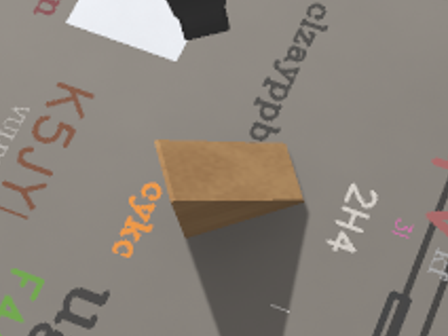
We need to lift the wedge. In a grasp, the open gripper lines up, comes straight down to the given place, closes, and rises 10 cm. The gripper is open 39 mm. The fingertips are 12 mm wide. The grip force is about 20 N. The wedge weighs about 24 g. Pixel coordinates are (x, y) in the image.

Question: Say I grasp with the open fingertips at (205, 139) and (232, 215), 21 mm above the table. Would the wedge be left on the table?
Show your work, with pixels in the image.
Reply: Way in: clear.
The fingers overlap it by 13 mm from their tips.
Width at the pads: 29 mm
Once gripped, the pads press on it head-on.
Weight: about 24 g
Center of mass: (215, 183), 2 mm horizontally from the middle of where it's gripped
The pads can hold that.
Answer: No
